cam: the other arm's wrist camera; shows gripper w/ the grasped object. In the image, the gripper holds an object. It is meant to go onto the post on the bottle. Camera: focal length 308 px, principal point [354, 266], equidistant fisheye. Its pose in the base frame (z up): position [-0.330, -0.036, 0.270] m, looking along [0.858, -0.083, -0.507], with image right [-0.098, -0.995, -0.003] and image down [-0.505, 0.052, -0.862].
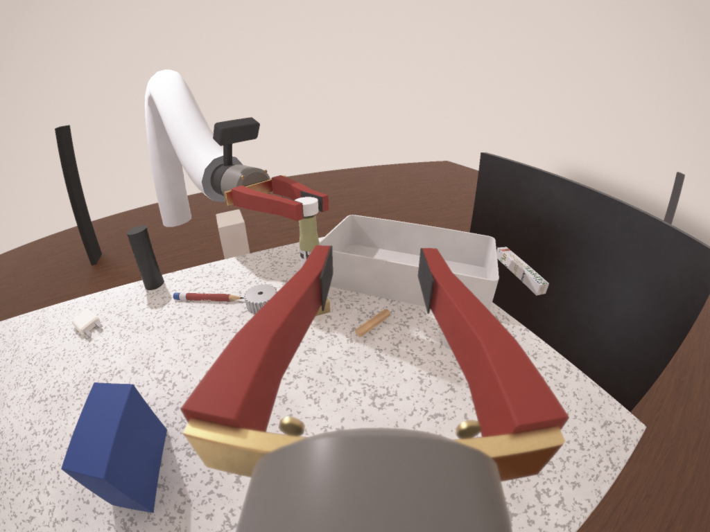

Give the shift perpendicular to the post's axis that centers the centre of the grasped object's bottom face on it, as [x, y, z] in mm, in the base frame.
[4.4, -0.2, 0.0]
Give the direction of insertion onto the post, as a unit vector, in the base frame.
[0.00, 0.00, -1.00]
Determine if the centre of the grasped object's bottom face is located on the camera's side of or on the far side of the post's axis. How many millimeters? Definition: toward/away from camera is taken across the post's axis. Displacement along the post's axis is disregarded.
Can't tell exactly from this view: probably between 16.0 mm to the camera's side and 2.0 mm to the camera's side. I'd look again from closer, or from another side.
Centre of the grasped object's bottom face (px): [306, 212]
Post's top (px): [307, 215]
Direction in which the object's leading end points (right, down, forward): [0.00, 0.86, 0.51]
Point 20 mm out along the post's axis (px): [306, 197]
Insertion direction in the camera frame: [0.00, 0.86, 0.51]
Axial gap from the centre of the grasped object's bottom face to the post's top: 5.4 mm
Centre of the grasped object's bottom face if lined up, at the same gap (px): [306, 210]
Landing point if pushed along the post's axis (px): [306, 216]
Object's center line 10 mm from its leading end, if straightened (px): [305, 203]
